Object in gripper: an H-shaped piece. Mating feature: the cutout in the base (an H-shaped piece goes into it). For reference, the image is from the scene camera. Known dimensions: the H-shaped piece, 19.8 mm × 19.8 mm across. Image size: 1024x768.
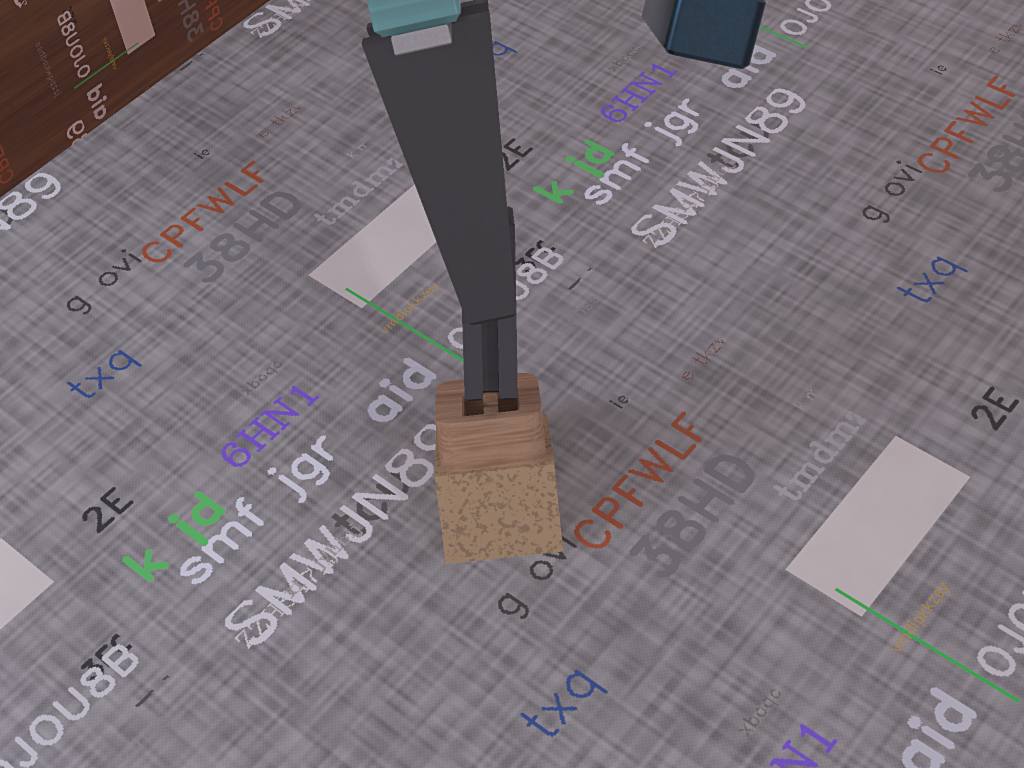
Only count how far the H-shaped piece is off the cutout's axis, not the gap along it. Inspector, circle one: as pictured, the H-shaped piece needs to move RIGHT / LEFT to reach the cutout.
Left
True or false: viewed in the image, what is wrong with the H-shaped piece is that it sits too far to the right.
True
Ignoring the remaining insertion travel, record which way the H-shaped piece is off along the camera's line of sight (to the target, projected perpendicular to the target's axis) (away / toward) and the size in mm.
Toward, 2.7 mm
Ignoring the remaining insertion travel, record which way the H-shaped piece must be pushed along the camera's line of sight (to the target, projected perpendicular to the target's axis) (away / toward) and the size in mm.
Away, 2.7 mm
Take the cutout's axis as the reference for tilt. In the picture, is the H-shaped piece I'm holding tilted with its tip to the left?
Yes
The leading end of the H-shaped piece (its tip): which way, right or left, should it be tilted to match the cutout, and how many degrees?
Right, 5°
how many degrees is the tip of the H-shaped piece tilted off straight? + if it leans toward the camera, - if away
-3°
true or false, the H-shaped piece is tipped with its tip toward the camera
false
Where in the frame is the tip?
(490, 390)
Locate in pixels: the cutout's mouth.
(490, 402)
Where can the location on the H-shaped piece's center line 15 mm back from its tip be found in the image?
(489, 354)
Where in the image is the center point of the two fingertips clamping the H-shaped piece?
(491, 306)
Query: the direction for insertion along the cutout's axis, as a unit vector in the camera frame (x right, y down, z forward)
[0.10, 0.93, 0.36]
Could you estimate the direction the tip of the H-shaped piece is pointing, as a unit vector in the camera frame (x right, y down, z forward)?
[0.02, 0.91, 0.41]
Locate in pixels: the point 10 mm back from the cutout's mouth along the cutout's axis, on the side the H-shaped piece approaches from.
(487, 378)
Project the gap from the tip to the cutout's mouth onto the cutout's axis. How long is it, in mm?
5.9 mm
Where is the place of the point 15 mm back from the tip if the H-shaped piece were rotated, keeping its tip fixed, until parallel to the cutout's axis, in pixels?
(486, 353)
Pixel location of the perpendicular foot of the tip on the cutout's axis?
(488, 388)
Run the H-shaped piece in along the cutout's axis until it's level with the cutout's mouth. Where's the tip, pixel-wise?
(492, 405)
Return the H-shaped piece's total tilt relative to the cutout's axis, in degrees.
6
